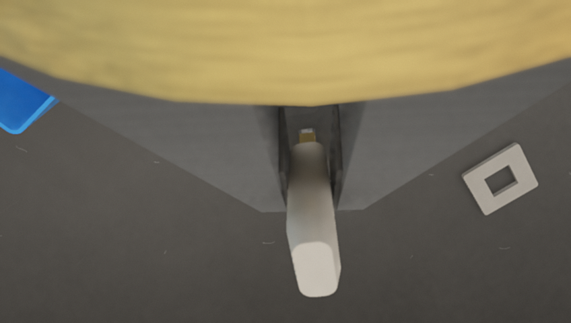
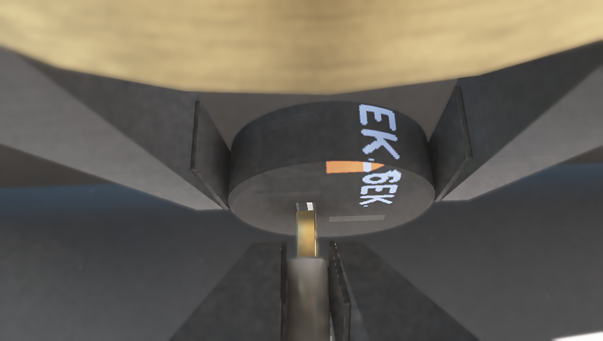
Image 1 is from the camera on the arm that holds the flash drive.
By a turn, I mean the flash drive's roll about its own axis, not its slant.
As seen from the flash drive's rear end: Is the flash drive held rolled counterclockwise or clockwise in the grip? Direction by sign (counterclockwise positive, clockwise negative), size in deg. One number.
6.3
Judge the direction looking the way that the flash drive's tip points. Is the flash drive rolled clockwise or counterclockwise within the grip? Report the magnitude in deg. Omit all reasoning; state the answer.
counterclockwise, 6.3°
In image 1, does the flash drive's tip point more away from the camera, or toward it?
away
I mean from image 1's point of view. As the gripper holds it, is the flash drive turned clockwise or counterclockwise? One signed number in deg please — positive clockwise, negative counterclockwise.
-6.3
